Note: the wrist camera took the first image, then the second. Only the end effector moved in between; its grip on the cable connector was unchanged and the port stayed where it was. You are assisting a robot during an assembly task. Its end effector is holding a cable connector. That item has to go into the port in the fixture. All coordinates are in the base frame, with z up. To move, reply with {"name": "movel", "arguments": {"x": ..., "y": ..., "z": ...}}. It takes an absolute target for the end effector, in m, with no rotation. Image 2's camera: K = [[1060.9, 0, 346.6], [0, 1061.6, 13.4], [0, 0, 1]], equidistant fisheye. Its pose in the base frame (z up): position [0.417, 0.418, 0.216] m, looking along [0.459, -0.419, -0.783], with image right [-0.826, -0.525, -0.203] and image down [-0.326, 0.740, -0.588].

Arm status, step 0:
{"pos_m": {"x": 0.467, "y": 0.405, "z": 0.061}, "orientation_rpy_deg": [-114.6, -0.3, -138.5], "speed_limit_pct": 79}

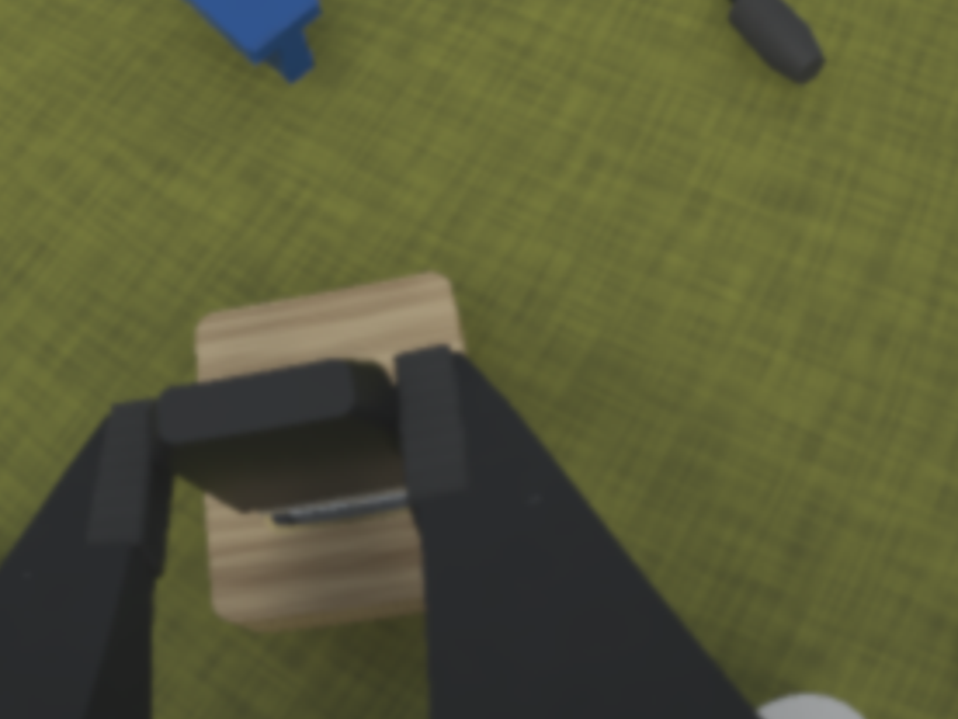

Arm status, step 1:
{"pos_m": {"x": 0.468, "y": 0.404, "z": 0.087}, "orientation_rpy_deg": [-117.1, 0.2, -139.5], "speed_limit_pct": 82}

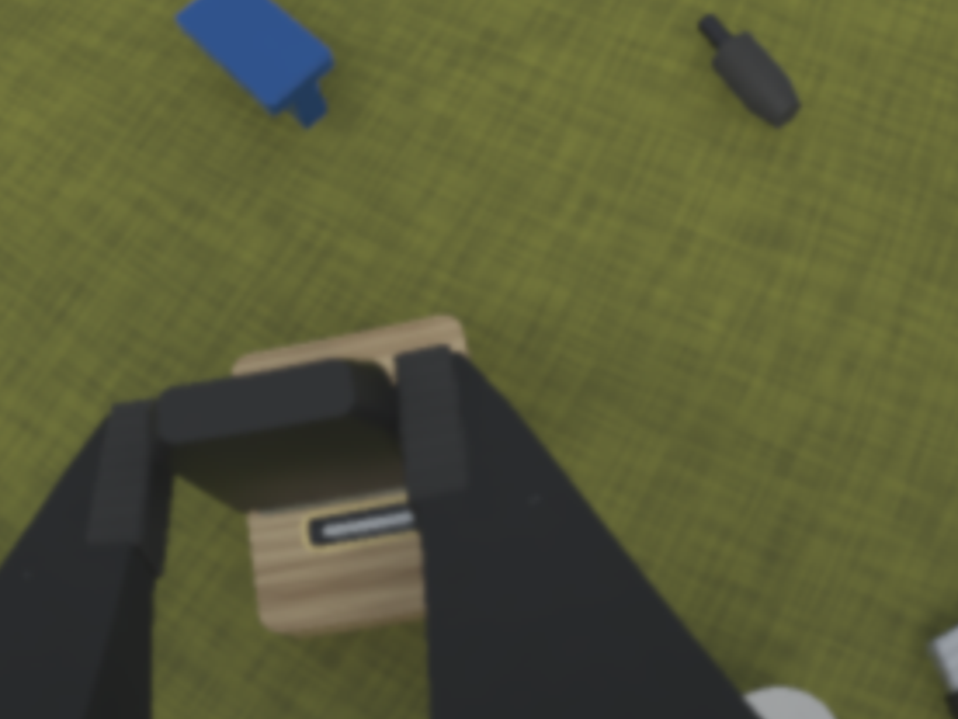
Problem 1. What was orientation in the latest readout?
[-117.1, 0.2, -139.5]

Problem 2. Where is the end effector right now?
{"x": 0.468, "y": 0.404, "z": 0.087}

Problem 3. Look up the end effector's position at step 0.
{"x": 0.467, "y": 0.405, "z": 0.061}

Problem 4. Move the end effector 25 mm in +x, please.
{"name": "movel", "arguments": {"x": 0.493, "y": 0.404, "z": 0.087}}
